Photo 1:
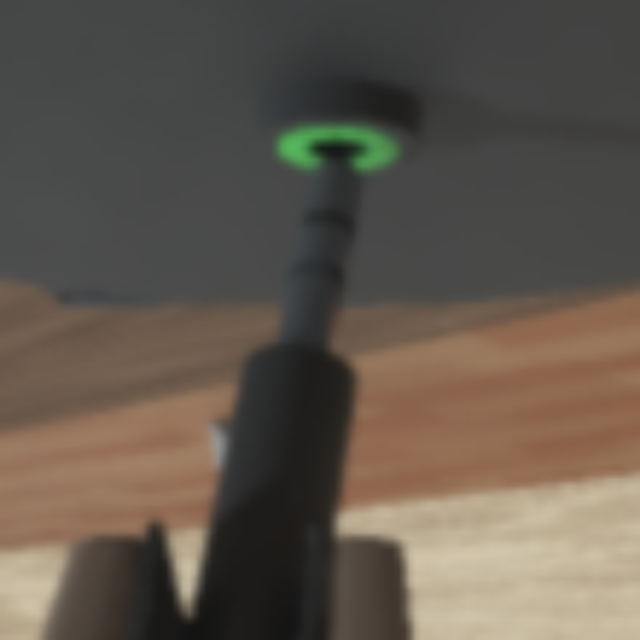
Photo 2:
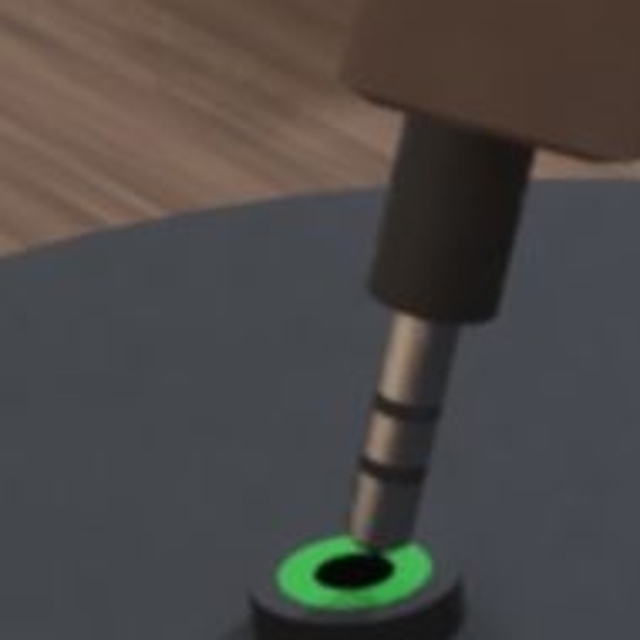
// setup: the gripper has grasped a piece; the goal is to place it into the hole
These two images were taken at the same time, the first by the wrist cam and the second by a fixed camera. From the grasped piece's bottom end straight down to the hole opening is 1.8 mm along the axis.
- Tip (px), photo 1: [338, 168]
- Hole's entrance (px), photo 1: [338, 148]
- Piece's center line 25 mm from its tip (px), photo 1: [263, 576]
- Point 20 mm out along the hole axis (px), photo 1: [321, 483]
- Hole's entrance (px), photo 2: [354, 572]
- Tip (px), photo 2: [375, 543]
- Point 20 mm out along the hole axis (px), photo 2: [317, 221]
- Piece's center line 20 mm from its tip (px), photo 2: [457, 188]
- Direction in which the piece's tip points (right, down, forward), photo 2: [-0.14, 0.90, 0.41]
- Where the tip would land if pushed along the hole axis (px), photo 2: [378, 573]
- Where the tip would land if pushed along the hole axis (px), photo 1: [339, 142]
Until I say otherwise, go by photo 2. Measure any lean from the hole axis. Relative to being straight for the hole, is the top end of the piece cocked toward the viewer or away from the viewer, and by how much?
Away from the viewer, 2°
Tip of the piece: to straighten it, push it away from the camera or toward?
Away
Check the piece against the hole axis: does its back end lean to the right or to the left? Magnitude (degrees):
Right, 17°
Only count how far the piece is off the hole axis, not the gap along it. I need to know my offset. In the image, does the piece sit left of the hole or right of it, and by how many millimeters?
Right of it, 1 mm
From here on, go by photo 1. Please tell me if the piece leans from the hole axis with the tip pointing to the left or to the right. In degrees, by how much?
Right, 6°
